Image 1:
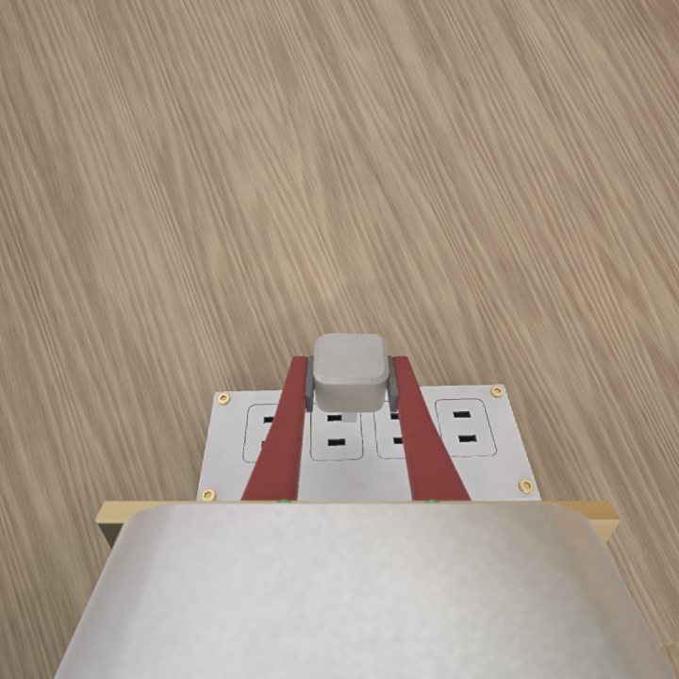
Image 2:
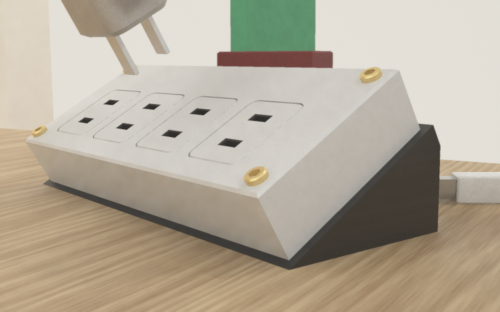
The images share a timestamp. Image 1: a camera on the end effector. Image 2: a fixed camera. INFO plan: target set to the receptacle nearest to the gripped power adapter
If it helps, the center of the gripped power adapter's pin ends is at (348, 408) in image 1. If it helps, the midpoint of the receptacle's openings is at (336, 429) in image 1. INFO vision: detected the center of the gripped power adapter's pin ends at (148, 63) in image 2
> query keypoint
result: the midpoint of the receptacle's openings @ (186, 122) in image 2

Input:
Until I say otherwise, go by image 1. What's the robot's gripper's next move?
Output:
Move the gripped power adapter 6 mm left and 1 mm to the far side. Then push it straight in.
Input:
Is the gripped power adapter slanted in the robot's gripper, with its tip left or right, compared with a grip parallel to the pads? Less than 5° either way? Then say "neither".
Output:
neither
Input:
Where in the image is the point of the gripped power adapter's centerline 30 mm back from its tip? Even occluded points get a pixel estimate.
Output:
(350, 368)
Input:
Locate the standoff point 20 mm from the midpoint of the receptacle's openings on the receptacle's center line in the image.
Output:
(336, 408)
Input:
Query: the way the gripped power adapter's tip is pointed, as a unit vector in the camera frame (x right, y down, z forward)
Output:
[0.00, 0.62, 0.78]
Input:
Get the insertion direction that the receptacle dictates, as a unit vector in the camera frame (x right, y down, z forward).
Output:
[0.00, 0.62, 0.78]
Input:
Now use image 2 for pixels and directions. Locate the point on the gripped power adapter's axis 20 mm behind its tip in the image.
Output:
(118, 6)
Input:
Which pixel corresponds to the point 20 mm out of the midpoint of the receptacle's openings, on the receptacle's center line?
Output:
(157, 68)
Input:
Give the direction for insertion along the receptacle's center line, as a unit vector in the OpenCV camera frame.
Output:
[0.40, 0.81, 0.43]
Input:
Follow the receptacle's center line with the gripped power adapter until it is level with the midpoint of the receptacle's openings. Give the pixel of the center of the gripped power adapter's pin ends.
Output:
(178, 120)
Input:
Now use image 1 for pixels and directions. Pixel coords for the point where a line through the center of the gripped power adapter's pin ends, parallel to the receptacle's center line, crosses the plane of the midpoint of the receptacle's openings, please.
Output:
(347, 431)
